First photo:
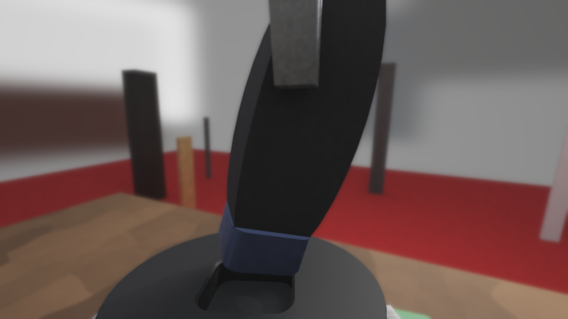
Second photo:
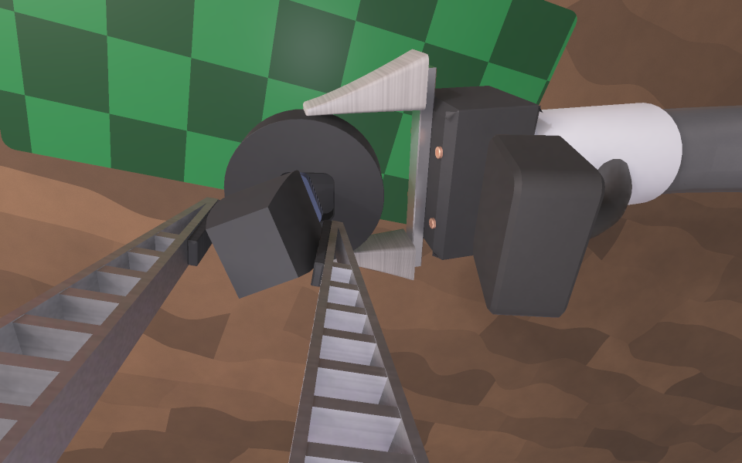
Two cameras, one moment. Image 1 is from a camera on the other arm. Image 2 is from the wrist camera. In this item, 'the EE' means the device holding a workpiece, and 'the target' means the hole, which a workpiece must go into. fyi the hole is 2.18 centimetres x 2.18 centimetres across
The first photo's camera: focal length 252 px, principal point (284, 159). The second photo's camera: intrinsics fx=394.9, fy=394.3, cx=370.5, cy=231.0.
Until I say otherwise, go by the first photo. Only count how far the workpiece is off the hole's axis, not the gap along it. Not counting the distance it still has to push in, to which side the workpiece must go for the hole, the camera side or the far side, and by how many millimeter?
To the camera side, 5.0 mm.
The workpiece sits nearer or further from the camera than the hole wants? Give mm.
Further, 5.0 mm.
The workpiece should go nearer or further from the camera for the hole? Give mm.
Nearer, 5.0 mm.
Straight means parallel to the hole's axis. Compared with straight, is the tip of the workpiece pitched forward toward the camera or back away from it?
The tip is pitched back away from the camera.
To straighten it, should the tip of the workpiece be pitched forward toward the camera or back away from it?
The tip should be pitched forward toward the camera.
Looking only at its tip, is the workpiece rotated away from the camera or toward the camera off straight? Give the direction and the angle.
Away from the camera, 3°
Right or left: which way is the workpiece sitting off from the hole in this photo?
right
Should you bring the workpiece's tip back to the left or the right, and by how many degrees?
The right, 16°
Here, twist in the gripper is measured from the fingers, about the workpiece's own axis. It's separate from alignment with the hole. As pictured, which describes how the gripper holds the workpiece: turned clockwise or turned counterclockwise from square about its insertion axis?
It's held turned counterclockwise from square.
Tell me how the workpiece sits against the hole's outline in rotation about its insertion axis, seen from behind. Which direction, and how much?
Counterclockwise, 21 degrees
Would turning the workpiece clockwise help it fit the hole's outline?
Yes.
